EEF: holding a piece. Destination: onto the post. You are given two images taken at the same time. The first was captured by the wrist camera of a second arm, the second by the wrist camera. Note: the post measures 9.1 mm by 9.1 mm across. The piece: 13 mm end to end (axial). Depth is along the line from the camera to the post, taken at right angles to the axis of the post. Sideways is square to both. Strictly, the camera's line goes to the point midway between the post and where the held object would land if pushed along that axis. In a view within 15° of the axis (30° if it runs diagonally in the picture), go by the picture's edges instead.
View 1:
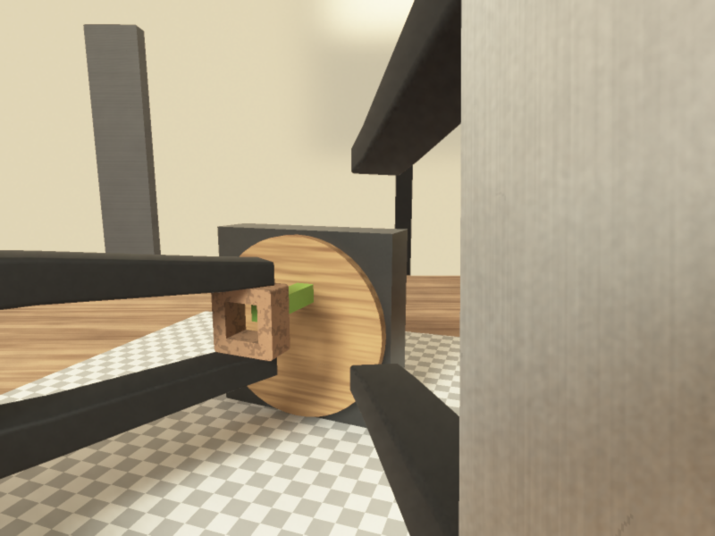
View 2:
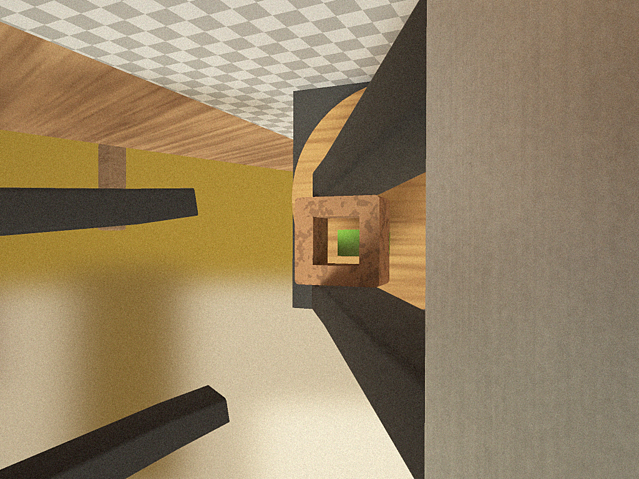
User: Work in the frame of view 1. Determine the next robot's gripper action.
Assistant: It's lined up and straight, so slide it straight on.
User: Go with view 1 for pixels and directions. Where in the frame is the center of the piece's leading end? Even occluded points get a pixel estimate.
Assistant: (260,313)
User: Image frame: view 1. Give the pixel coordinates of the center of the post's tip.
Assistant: (260,312)
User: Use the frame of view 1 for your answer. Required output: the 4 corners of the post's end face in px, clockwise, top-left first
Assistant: (250,300), (269,302), (269,323), (251,321)
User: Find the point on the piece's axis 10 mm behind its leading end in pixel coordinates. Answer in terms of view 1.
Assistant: (246,320)
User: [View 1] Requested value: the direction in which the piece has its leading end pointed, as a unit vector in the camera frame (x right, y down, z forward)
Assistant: [0.38, -0.16, 0.91]
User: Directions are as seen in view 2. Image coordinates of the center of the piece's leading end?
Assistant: (349,240)
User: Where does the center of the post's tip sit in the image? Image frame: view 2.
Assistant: (350,242)
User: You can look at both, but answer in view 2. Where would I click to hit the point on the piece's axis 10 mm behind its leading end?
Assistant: (339,241)
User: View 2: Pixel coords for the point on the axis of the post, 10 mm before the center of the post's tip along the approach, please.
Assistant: (340,243)
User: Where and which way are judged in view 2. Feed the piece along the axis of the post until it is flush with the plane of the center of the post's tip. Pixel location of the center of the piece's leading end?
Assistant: (349,240)
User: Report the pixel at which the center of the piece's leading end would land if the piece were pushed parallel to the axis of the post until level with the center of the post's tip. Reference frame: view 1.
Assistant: (261,313)
